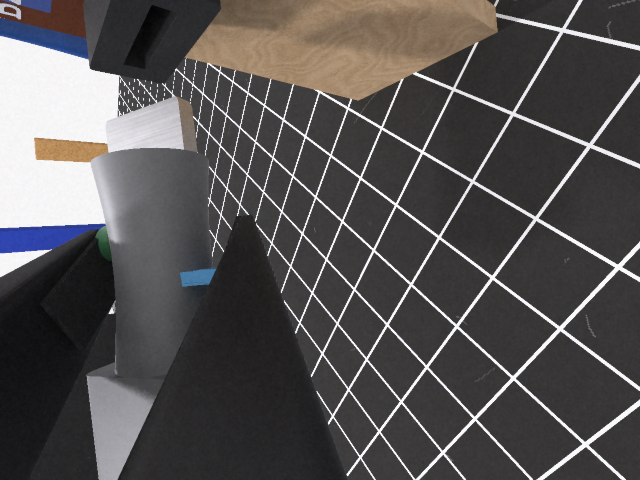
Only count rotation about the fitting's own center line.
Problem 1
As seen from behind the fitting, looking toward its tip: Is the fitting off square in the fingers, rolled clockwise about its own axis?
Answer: no
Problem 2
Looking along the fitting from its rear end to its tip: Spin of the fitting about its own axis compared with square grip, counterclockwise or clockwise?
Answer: counterclockwise
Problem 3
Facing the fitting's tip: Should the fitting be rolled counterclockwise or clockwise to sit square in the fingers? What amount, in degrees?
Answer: counterclockwise, 19°
